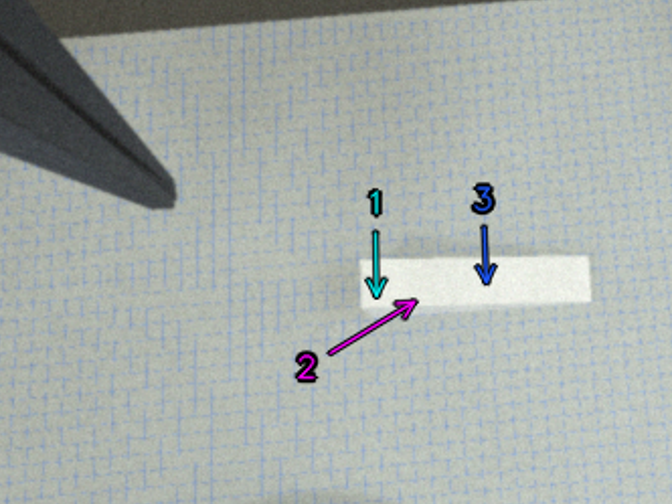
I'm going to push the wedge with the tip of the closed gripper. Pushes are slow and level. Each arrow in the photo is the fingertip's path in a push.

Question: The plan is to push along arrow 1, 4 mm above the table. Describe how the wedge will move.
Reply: It slides, and turns counterclockwise by about 20° (seen from above).
